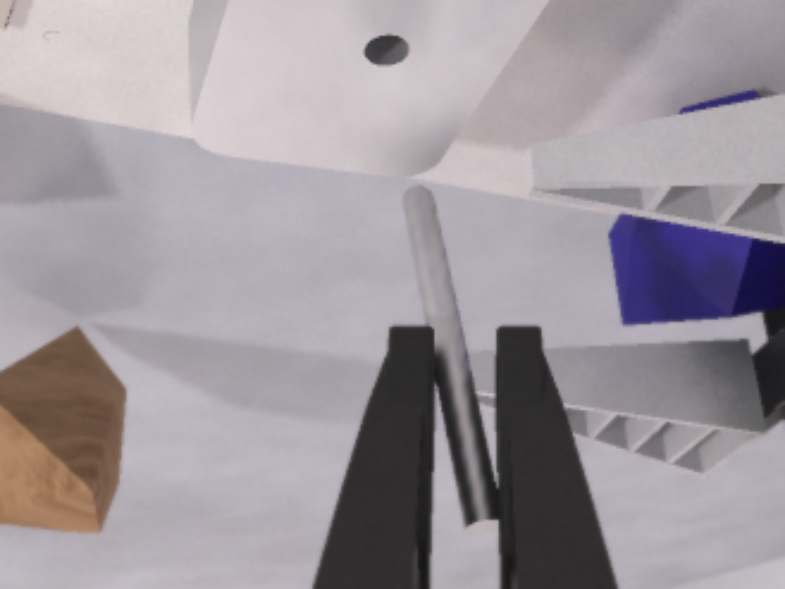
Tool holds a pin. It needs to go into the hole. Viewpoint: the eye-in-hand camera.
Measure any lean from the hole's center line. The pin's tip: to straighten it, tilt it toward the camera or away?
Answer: Toward, by 7°.
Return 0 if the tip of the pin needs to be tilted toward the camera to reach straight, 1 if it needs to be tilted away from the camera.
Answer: 0
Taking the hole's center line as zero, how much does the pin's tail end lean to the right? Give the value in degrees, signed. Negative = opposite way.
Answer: 3
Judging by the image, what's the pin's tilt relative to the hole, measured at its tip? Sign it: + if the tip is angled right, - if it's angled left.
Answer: -3°
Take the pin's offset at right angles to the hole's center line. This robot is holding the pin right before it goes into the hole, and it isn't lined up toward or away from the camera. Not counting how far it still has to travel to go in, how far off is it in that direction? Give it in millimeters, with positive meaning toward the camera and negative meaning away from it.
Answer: -18 mm
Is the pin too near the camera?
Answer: No
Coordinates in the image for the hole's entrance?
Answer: (386,50)
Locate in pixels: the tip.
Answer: (415,189)
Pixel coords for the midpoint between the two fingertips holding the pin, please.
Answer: (465,360)
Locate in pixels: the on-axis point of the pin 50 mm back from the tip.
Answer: (466,437)
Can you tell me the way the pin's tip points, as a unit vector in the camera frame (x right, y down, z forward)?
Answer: [-0.18, -0.85, 0.49]
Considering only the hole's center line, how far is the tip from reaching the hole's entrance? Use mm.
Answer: 16 mm
